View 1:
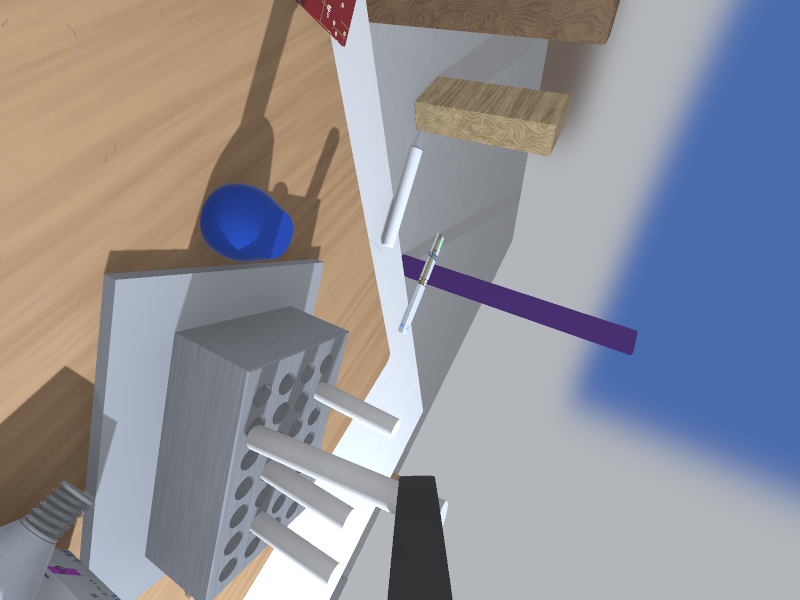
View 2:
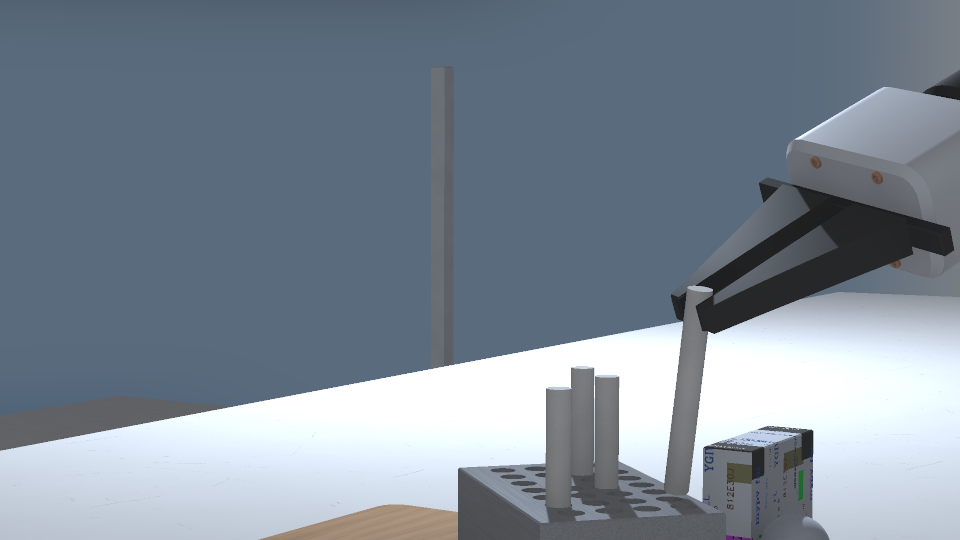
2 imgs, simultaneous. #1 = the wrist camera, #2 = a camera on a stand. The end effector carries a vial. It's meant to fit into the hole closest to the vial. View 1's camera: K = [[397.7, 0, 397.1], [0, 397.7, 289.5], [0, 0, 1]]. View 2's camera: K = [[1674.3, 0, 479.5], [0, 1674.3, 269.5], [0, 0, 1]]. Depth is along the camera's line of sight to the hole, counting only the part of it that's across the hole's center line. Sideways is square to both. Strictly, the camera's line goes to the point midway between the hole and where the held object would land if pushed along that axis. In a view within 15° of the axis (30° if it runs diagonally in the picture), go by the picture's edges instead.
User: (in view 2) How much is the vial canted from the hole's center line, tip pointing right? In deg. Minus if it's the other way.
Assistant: -5.9

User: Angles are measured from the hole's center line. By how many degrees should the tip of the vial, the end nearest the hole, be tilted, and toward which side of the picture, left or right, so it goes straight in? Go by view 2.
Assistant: 5.9° to the right

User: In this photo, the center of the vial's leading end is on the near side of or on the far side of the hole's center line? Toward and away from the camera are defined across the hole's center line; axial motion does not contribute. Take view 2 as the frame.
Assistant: far side

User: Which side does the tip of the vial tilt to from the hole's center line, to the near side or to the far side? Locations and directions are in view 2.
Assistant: far side

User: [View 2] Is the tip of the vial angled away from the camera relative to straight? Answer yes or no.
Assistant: yes

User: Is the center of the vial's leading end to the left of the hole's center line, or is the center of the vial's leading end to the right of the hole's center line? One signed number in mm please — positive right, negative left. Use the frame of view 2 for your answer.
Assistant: 2.5

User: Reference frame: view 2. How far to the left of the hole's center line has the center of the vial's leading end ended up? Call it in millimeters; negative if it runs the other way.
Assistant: -2.5
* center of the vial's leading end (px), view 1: (254, 436)
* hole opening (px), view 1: (256, 427)
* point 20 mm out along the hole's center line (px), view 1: (294, 450)
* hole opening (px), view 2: (669, 499)
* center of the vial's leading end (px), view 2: (675, 491)
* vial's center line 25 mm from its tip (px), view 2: (683, 430)
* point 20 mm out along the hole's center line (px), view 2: (669, 447)
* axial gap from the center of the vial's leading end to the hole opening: 2.5 mm
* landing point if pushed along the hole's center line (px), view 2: (675, 498)
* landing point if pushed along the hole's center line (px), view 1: (250, 433)
